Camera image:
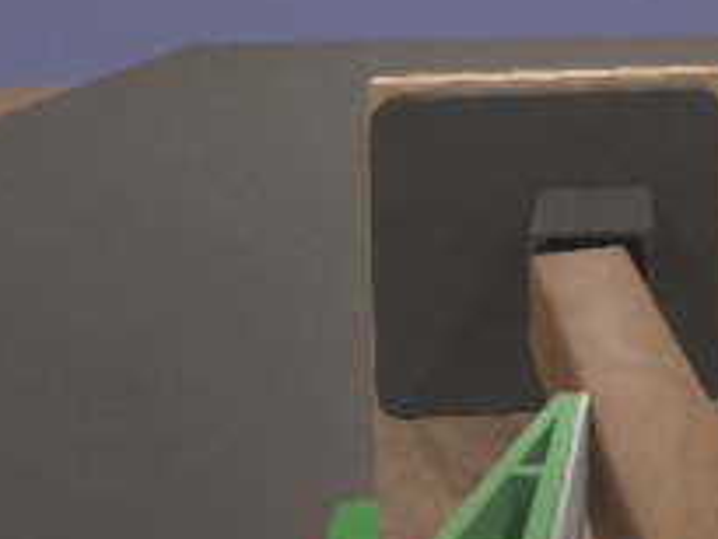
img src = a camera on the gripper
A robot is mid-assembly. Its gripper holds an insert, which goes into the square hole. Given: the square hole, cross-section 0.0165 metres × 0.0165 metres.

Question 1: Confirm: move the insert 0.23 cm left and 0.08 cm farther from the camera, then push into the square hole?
No. That move goes the wrong way. Swing the insert's back end 14 degrees left and 7 degrees closer to the camera, pivoting on its tip. Move the insert 0.23 cm right and 0.08 cm farther from the camera. Then push it straight in.
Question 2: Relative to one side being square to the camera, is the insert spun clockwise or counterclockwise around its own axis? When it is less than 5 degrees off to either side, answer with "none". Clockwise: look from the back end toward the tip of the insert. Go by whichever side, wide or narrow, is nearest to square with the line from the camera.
Clockwise
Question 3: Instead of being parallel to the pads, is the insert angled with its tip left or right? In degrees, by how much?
Left, 18 degrees
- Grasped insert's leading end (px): (578, 296)
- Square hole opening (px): (592, 291)
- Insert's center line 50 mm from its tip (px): (671, 511)
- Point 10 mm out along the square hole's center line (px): (592, 316)
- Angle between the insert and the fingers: 20 degrees
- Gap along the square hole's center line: 0.41 cm
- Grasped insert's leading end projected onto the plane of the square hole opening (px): (578, 286)
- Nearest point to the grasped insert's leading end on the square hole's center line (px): (592, 301)
